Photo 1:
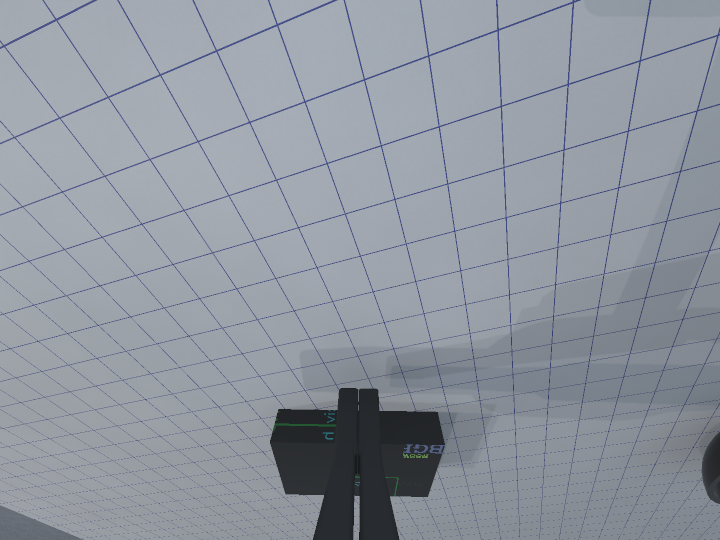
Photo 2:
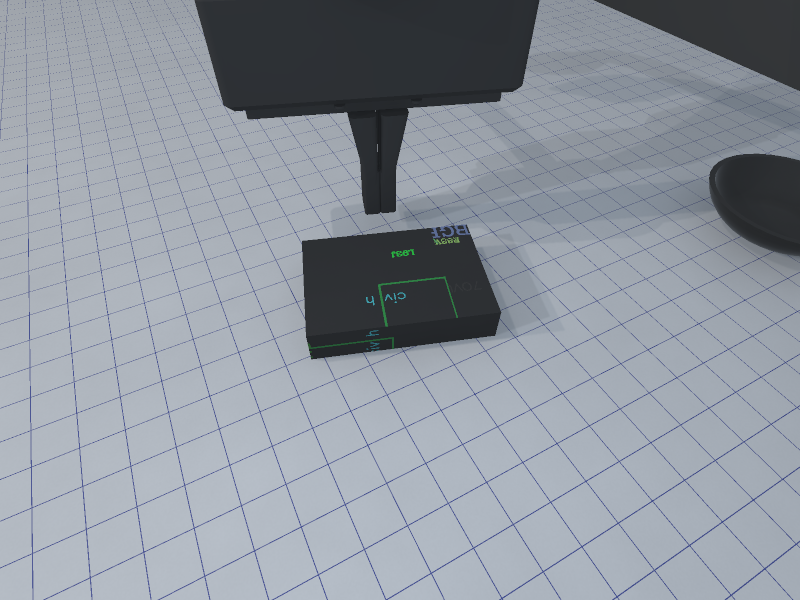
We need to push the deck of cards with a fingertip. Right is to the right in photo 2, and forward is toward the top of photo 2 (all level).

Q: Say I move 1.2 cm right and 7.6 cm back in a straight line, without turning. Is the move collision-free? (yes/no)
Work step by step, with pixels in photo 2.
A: Path of the gripper's tip: [378, 205] to [400, 311]
Height above the table: 1.2 cm to 1.2 cm
After 2.1 cm, a finger hits the deck of cards at [399, 231].
Answer: no
